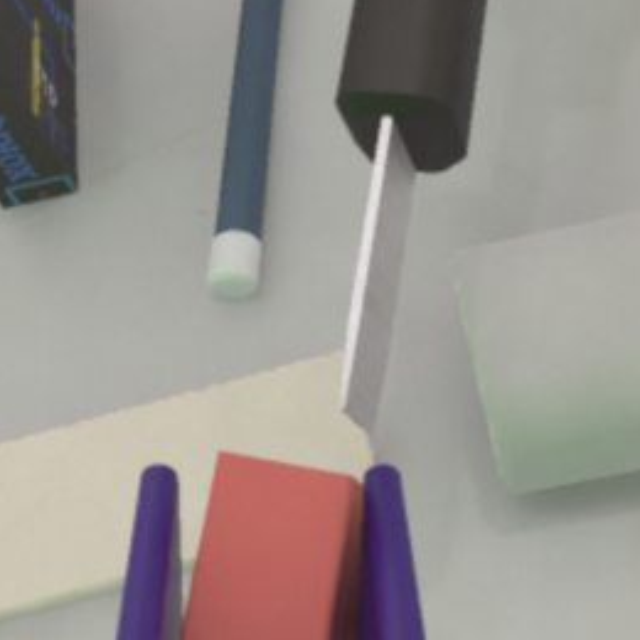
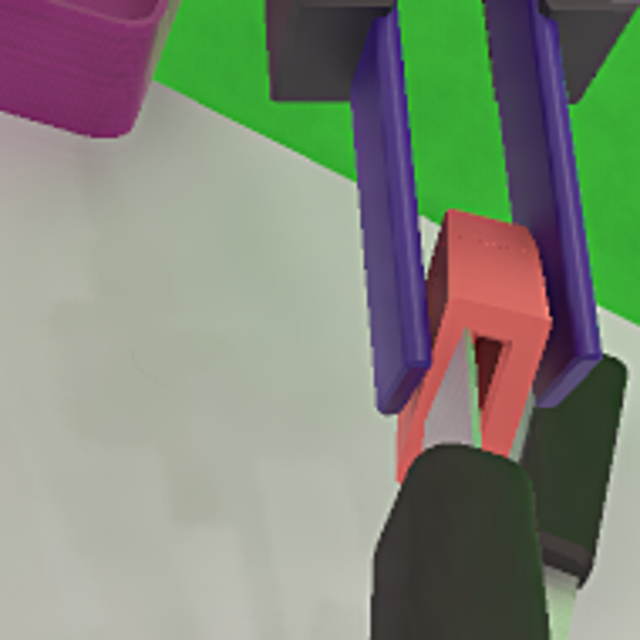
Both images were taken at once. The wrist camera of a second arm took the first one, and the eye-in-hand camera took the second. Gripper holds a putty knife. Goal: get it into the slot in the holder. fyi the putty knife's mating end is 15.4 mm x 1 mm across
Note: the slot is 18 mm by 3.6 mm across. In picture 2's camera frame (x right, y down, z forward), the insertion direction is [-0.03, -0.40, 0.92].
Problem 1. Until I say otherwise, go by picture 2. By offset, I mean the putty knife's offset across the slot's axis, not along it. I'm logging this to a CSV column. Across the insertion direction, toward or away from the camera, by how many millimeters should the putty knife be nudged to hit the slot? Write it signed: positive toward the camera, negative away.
-7.3
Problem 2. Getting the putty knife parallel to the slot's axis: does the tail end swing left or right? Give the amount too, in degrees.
0.2° left
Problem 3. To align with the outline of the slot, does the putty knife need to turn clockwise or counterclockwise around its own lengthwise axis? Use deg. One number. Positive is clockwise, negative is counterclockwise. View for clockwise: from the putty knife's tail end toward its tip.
-5.1
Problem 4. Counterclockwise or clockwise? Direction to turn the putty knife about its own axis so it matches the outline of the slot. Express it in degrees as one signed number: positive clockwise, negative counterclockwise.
-5.1
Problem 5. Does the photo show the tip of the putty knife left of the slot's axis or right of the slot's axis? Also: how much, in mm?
3.0 mm left
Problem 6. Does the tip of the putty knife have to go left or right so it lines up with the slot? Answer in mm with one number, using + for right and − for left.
3.0
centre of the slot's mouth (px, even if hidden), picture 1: (307, 482)
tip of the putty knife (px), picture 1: (356, 422)
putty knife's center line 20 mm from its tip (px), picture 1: (386, 233)
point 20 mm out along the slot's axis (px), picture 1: (339, 295)
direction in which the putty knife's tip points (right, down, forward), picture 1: [-0.19, 0.88, -0.43]
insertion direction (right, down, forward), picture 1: [-0.20, 0.89, -0.42]
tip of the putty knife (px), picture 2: (446, 375)
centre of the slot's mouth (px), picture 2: (471, 403)
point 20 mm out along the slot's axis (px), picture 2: (476, 488)
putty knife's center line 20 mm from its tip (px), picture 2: (449, 463)
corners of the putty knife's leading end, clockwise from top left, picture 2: (464, 327), (468, 328), (429, 422), (425, 421)
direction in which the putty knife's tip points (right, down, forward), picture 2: [-0.03, -0.40, 0.91]
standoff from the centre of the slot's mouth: 5.9 mm
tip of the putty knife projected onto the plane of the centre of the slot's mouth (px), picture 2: (445, 353)
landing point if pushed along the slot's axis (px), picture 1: (347, 483)
